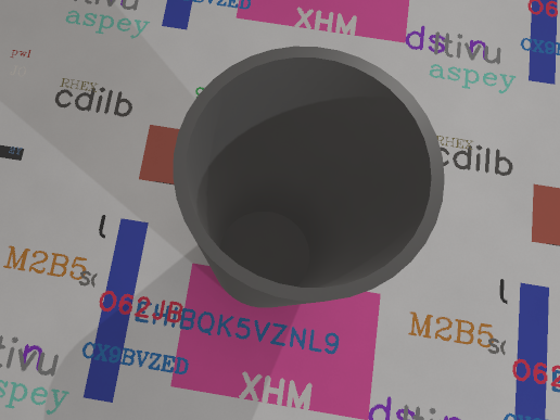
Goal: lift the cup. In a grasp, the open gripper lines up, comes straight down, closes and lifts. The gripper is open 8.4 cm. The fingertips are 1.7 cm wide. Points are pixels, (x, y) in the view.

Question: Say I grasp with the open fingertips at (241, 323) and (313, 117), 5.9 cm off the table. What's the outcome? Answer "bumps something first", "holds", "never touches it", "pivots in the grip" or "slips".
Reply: holds
